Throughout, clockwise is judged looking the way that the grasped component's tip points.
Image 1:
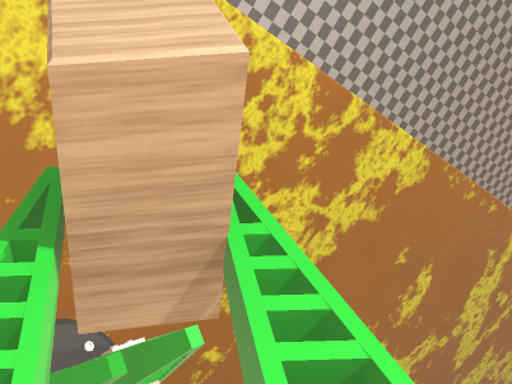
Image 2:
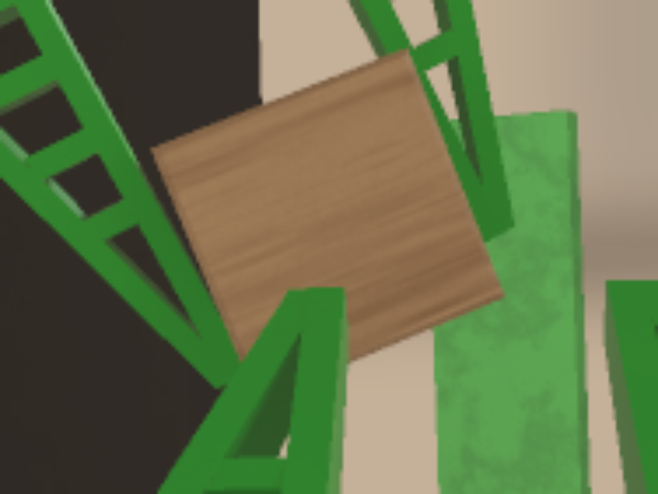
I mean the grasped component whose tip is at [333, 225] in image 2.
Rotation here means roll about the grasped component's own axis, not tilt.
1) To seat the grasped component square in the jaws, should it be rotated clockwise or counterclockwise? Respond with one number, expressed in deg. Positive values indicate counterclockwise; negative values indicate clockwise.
-6
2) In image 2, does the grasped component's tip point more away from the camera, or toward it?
Toward
